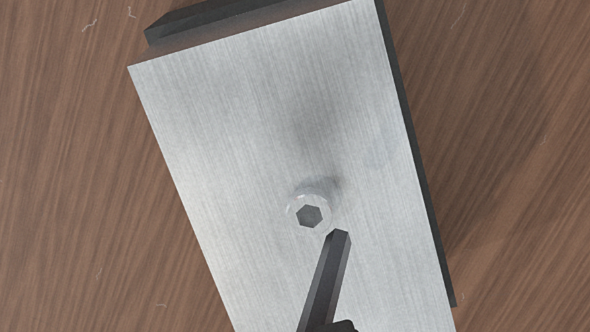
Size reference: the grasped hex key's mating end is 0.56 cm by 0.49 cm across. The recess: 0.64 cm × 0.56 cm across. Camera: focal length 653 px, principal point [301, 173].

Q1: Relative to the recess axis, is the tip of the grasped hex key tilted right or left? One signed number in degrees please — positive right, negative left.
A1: 8.8
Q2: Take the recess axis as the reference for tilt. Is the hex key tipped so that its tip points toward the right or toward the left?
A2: Its tip points toward the right.
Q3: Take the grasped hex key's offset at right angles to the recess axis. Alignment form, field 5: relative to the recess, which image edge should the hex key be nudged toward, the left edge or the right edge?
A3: Left edge
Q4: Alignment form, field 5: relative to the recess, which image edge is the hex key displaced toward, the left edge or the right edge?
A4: Right edge
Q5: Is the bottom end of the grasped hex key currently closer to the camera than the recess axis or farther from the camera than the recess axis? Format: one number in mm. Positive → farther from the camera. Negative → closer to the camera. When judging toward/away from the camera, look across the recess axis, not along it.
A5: 0.0
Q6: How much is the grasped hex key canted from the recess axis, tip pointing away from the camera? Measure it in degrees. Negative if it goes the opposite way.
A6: -0.4
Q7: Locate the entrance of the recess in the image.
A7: [309, 216]
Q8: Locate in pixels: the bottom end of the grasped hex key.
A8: [339, 238]
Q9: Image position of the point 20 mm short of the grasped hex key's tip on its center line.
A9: [324, 291]
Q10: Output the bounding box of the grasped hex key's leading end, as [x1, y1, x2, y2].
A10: [326, 227, 351, 249]
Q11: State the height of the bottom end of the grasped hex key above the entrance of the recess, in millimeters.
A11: 10.2
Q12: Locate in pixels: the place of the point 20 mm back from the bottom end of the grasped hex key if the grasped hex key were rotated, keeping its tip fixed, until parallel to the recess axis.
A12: [341, 292]
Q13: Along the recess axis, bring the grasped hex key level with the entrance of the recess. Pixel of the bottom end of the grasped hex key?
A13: [338, 216]
